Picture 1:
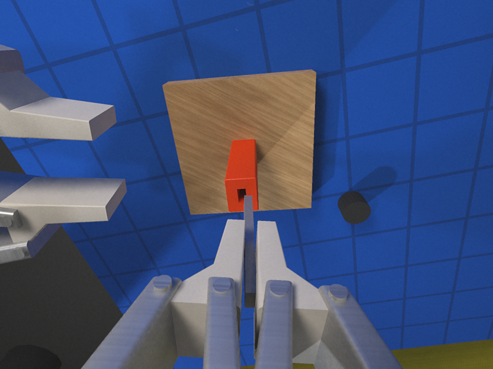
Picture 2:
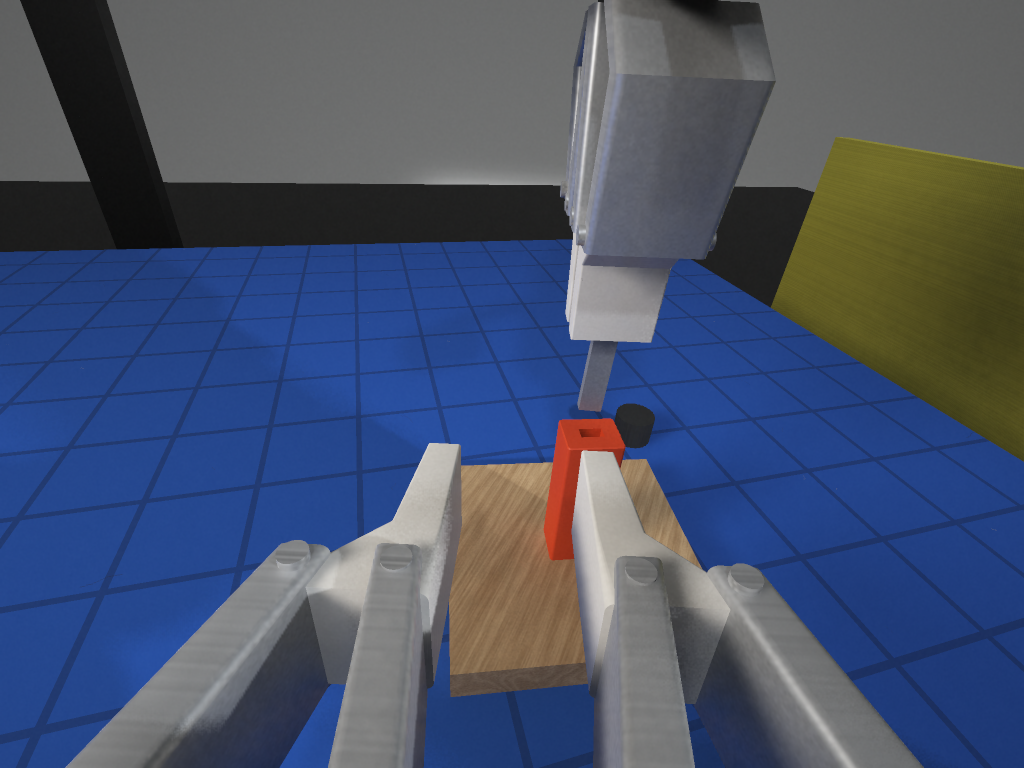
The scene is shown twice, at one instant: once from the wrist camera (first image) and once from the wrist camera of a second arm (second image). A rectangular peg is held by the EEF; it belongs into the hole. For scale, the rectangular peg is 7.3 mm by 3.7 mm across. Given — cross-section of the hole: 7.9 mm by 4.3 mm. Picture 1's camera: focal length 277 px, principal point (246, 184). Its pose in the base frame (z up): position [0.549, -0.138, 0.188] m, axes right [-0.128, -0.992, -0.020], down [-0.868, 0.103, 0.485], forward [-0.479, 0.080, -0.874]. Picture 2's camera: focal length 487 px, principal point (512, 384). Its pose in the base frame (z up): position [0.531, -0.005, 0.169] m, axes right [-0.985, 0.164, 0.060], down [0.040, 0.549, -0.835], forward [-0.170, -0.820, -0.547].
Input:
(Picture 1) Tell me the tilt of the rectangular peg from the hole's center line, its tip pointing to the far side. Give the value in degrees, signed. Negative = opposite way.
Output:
-3
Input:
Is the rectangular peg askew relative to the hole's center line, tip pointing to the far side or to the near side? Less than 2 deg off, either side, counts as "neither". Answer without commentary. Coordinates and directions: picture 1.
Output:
Near side
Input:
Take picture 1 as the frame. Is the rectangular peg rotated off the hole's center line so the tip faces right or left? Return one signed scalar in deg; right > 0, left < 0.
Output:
-2
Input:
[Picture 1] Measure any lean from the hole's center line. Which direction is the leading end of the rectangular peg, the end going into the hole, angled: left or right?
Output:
left
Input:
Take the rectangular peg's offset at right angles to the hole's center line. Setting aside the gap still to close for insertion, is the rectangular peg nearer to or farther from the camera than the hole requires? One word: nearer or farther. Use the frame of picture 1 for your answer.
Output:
nearer
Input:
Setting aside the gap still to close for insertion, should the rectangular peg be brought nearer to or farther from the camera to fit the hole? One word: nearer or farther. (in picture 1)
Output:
farther
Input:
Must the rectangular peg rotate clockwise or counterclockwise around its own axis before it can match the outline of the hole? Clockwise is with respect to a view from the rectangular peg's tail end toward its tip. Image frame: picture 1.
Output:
Counterclockwise
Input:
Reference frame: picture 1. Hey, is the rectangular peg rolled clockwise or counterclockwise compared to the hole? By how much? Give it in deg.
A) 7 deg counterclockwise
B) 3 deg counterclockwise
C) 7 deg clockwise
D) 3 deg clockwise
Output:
C
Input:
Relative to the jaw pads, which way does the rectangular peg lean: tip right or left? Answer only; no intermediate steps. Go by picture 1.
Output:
Left
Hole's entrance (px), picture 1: (242, 195)
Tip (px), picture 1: (247, 201)
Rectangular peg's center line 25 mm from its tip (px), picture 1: (249, 238)
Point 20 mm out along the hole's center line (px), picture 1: (240, 219)
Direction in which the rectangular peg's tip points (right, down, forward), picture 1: [-0.01, -0.53, 0.85]
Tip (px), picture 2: (588, 407)
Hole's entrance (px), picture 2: (591, 432)
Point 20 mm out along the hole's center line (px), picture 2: (601, 382)
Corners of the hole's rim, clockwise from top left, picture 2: (578, 429), (601, 428), (604, 436), (581, 437)
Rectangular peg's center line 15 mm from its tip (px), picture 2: (598, 367)
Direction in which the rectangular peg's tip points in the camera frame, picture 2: [-0.11, 0.85, 0.52]
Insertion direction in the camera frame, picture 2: [-0.06, 0.83, 0.55]
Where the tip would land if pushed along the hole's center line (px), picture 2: (585, 426)
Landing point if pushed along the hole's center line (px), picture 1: (248, 193)
